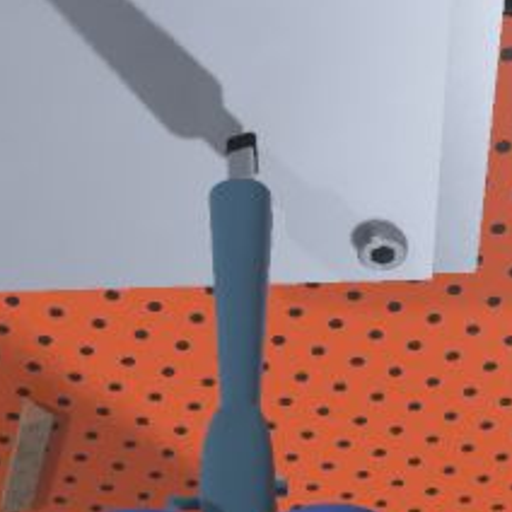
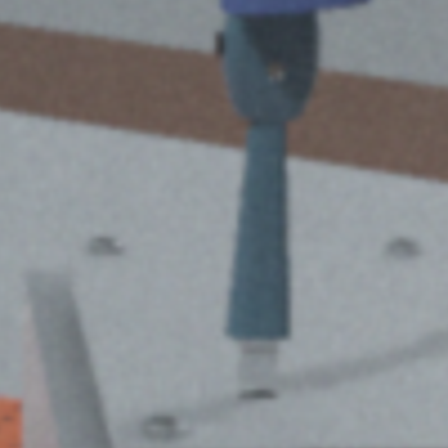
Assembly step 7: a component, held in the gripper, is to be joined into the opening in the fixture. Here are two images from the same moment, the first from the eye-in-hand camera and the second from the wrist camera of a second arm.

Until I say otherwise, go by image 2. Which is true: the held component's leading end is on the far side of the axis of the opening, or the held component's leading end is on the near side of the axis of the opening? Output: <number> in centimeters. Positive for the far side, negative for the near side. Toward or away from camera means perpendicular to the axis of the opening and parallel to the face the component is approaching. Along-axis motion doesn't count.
0.00
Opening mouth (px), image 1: (241, 154)
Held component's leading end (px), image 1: (241, 165)
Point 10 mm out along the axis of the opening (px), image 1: (241, 228)
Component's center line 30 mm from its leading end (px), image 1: (240, 405)
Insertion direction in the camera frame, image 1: [-0.01, -0.87, 0.50]
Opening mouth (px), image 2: (255, 394)
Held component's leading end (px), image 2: (256, 382)
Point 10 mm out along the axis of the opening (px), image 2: (259, 315)
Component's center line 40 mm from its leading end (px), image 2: (270, 53)
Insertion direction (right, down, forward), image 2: [-0.05, 0.93, 0.36]
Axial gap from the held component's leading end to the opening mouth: 0.15 cm
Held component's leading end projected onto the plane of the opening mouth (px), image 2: (255, 394)
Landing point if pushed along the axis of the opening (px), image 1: (241, 154)
